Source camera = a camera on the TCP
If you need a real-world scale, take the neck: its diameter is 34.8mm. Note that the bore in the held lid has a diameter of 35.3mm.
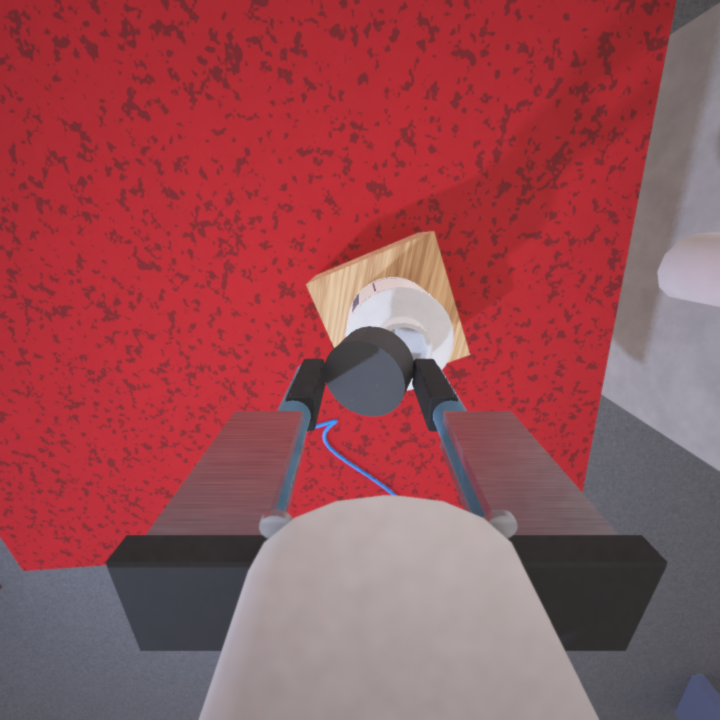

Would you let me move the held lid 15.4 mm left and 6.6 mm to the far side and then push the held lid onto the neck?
No. That move goes the wrong way. Tilt the held lid's tail end 23 degrees right, pivoting on its leading end. Move the held lid 15.4 mm right and 6.6 mm to the far side. Then slide it straight on.
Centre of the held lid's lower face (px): (375, 362)
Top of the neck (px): (402, 351)
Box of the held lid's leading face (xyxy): [340, 326, 414, 396]
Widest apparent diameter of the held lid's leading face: 78 px
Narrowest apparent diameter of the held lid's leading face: 65 px
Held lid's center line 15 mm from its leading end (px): (365, 377)
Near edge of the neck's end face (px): (396, 324)
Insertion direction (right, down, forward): [0.00, -0.36, 0.93]
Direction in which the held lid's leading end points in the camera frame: [0.37, -0.44, 0.82]
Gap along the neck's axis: 23.9 mm
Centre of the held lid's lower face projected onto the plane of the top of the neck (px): (373, 347)
